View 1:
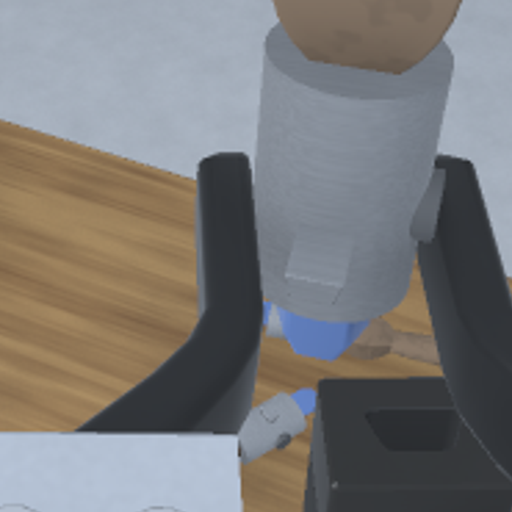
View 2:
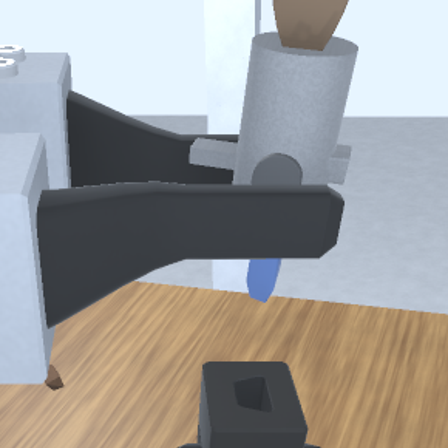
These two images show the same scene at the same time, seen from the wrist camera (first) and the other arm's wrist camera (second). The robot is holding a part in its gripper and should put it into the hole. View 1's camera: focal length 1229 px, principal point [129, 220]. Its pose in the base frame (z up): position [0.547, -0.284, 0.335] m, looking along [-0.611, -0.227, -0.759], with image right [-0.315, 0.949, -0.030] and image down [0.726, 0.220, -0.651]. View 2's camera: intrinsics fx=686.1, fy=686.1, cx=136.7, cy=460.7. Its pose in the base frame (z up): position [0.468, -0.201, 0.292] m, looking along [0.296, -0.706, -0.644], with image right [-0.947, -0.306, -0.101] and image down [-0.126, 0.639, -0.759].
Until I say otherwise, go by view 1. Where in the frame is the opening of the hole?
[416, 428]

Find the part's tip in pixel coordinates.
[316, 347]

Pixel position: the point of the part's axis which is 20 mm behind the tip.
[341, 170]

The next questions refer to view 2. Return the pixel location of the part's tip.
[259, 292]

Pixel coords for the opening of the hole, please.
[252, 392]

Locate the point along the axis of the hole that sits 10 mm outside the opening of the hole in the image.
[260, 330]

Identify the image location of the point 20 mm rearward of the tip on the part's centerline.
[286, 145]

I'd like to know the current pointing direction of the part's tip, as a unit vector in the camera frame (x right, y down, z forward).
[-0.05, 0.74, 0.67]

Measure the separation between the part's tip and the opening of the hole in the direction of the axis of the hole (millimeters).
10.4

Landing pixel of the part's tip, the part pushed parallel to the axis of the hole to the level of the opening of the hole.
[251, 355]

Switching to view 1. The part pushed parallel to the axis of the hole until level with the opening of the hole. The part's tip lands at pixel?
[308, 419]

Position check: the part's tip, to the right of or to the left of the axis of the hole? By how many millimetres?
9.9 mm left

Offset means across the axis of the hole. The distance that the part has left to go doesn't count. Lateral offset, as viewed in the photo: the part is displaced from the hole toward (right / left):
Left

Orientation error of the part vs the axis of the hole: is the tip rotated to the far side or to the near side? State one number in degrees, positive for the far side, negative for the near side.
-2.9

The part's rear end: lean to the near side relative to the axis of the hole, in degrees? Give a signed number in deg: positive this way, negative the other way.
-2.9

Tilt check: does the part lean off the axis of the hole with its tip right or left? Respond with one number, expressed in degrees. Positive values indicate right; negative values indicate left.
-1.0

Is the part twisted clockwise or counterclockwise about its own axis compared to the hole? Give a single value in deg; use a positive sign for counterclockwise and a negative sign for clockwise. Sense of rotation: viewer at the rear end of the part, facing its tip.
-15.7

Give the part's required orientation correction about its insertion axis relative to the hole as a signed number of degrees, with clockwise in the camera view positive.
-15.7°
